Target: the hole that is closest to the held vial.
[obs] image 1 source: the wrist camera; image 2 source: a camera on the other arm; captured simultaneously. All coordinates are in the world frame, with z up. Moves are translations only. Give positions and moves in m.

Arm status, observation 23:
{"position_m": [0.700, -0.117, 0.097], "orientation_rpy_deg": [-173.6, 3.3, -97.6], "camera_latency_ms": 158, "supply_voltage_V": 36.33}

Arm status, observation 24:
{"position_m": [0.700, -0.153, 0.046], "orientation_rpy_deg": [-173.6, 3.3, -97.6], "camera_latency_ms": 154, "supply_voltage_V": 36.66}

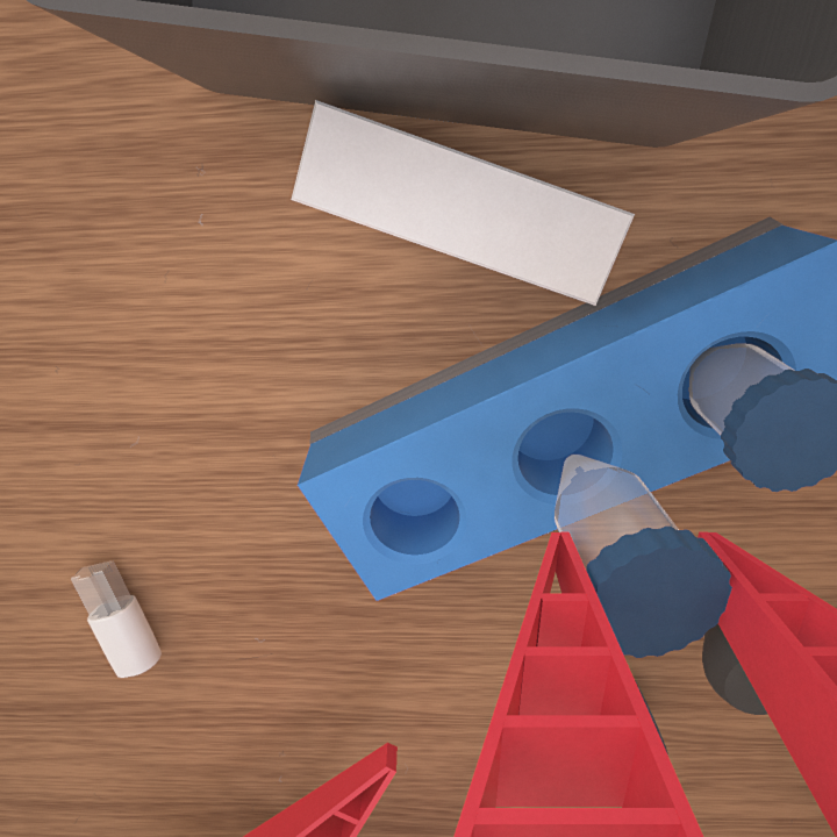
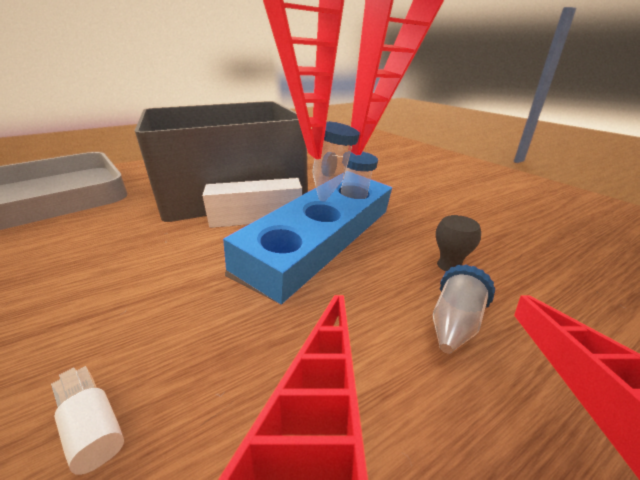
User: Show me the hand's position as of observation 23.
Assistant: [0.700, -0.117, 0.097]
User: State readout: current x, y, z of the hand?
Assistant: [0.700, -0.153, 0.046]
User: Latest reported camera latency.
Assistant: 154 ms
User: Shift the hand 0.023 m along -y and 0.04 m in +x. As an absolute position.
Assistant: [0.740, -0.176, 0.046]
